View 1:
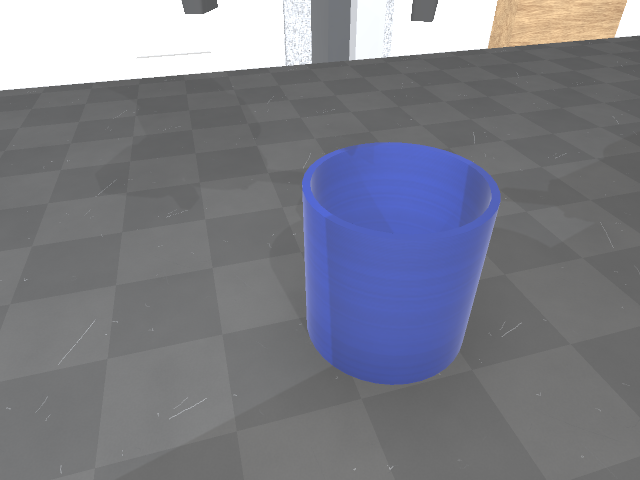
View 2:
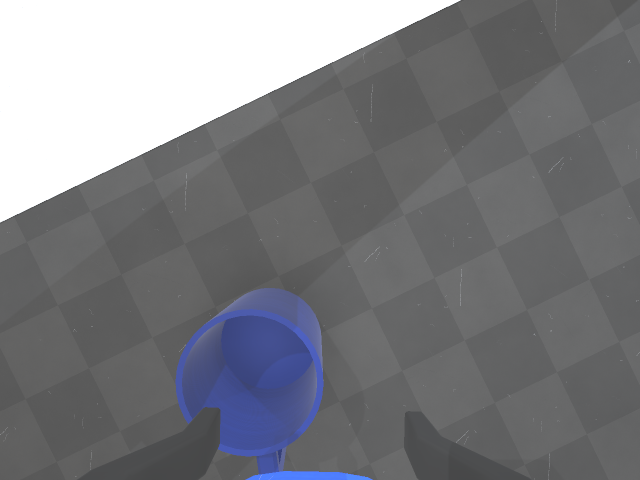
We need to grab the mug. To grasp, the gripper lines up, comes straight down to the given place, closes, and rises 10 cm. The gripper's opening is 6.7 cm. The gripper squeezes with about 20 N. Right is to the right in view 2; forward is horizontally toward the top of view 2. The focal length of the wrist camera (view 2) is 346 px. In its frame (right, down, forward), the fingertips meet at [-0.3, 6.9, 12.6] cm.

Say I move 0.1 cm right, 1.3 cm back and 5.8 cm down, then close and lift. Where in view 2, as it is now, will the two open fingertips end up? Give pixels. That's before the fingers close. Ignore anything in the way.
[252, 391] and [378, 394]

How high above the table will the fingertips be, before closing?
9.0 cm

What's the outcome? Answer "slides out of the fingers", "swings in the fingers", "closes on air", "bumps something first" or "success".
closes on air

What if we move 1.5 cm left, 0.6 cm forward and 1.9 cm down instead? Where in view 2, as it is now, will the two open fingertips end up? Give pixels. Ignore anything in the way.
[197, 388] and [357, 392]

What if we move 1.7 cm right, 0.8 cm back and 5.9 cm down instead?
[283, 381] and [408, 383]
